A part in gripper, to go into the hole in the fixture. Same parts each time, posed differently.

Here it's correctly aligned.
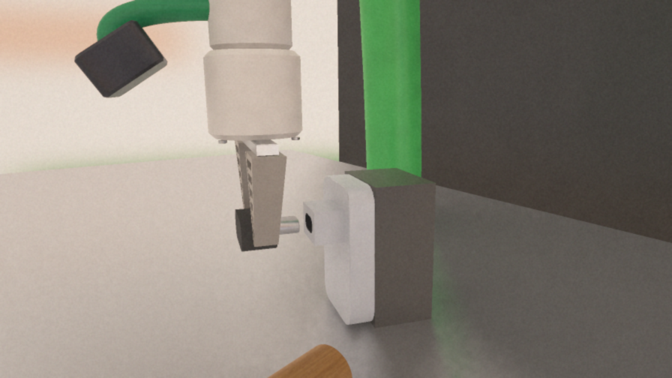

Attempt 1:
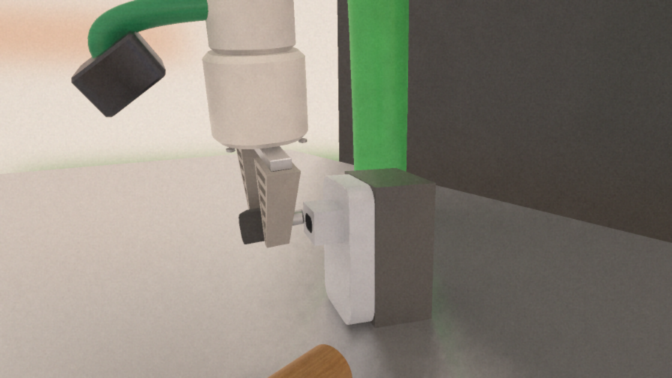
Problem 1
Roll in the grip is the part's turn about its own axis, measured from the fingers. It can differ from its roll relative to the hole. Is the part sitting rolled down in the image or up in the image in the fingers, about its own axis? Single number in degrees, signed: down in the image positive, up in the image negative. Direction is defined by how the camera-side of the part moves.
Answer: -23
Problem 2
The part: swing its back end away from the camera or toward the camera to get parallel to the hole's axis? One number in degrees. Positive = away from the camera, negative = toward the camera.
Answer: -15
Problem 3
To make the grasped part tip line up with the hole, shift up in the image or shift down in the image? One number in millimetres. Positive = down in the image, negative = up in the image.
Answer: 4.5
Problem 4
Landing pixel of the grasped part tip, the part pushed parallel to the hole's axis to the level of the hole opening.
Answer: (308, 215)

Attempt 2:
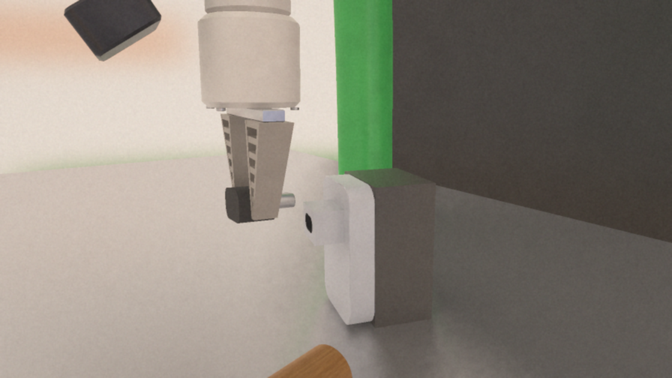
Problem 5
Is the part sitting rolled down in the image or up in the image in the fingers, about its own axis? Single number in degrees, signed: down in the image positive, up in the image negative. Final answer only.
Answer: -8
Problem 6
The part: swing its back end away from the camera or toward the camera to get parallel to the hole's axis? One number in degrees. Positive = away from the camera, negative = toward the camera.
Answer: 7
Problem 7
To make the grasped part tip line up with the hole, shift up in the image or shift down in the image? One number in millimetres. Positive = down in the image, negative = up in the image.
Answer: 15.4
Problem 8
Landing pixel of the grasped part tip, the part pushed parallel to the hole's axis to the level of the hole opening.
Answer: (309, 198)

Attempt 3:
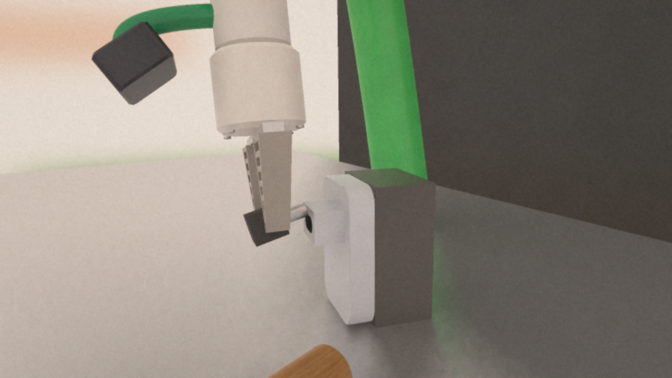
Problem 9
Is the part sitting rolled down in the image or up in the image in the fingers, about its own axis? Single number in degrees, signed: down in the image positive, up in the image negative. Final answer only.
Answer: 0
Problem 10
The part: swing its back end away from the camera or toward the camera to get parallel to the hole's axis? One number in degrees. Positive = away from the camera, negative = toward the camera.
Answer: -3
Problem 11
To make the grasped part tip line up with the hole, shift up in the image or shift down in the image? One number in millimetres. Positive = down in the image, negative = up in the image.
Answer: 8.8
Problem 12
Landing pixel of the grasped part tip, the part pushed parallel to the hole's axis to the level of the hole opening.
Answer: (308, 209)

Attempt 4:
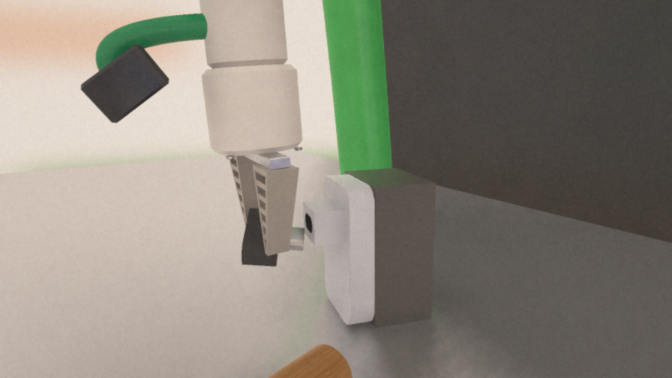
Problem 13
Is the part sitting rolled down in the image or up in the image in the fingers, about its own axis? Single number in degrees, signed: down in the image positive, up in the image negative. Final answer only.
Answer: 30
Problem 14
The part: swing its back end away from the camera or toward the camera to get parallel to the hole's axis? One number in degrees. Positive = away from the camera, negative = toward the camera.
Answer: -12
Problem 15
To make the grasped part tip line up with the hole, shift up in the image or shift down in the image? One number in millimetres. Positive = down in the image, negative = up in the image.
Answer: -9.9
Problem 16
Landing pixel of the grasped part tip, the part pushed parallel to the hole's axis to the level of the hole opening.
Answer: (309, 238)

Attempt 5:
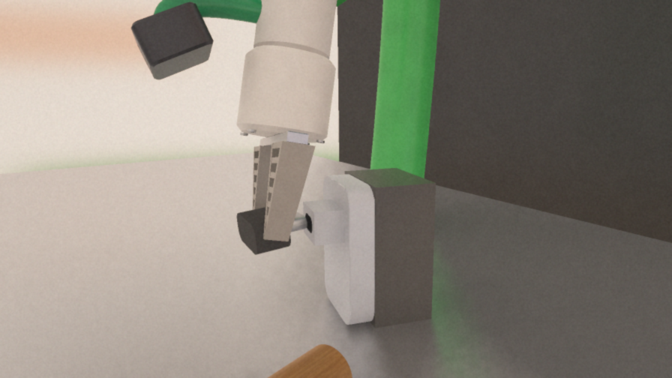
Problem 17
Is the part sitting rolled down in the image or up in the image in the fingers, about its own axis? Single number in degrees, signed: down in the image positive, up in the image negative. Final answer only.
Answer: 9
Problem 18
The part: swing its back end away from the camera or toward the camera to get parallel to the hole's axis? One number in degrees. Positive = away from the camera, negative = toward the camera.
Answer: 8
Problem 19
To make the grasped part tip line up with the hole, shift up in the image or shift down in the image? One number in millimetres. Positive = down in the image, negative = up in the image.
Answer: 2.1
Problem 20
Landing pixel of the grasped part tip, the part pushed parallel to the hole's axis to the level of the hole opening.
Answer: (308, 219)
